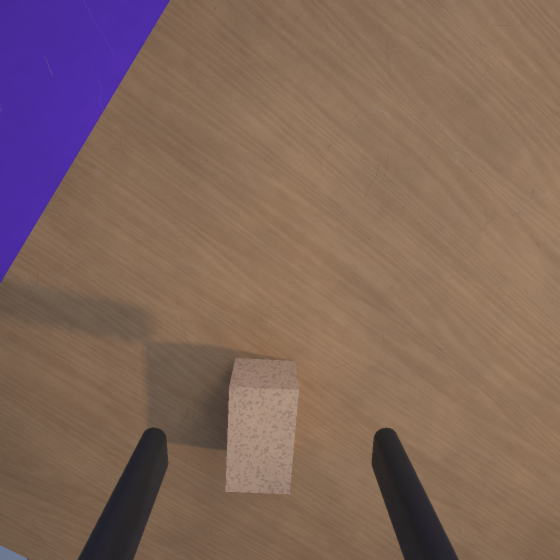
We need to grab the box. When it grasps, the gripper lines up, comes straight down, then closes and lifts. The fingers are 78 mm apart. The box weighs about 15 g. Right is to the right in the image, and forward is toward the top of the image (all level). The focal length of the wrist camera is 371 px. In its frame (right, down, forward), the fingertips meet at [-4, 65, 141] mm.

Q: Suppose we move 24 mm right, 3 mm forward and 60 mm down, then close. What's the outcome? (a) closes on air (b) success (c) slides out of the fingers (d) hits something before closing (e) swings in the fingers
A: d
